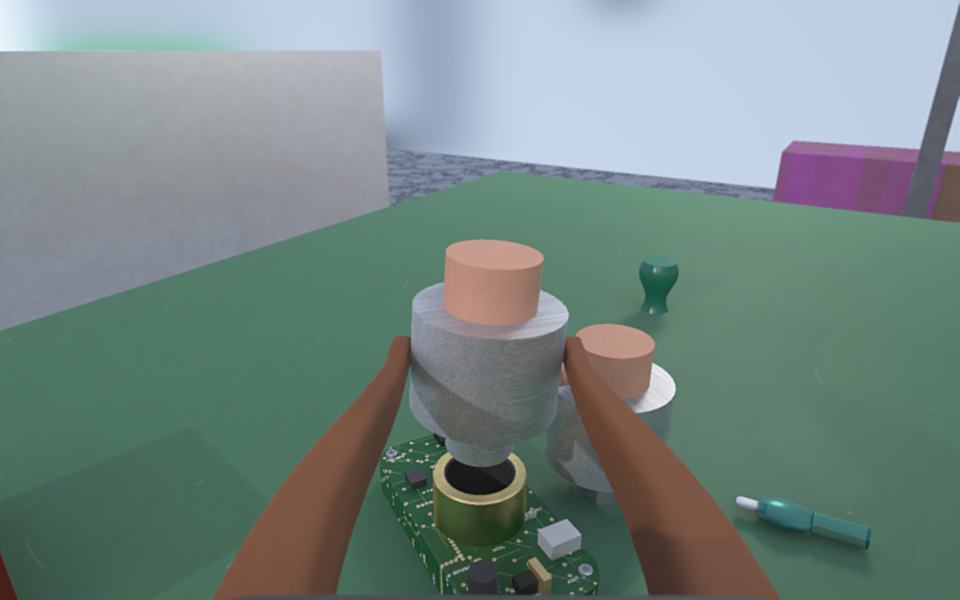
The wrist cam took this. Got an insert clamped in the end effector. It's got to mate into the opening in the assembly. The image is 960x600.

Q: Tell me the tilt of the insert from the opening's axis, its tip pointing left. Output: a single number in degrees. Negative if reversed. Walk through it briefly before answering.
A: Tip at (479, 446)
50 mm back along its center line: (492, 287)
If it were straight, that would be at (479, 288)
The difference has a component of 12.4 px right
At about 3.8 px/mm, that's 12.4 / 3.8 = 3.3 mm
Its tail end leans asin(3.3 / 50) = 4° that way, so its tip points left
Answer: 4

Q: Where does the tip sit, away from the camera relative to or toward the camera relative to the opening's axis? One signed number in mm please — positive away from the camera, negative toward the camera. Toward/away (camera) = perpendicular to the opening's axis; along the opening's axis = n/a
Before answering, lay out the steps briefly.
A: Tip at (479, 446), opening at (479, 471)
Gap along the axis ≈ 10.9 mm
Pushed straight in, it lands at (479, 477)
Its miss has a component of 5.8 px toward the camera
Scale that way ≈ 2.12 px/mm
Offset = 5.8 / 2.12 = 2.7 mm
Answer: -2.7
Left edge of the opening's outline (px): (445, 471)
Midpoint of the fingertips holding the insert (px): (486, 345)
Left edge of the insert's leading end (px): (447, 444)
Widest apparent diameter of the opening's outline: 68 px
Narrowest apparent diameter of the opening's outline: 43 px
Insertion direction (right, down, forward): [0.00, 0.93, 0.38]
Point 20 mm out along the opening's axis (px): (480, 415)
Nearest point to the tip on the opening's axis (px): (480, 441)
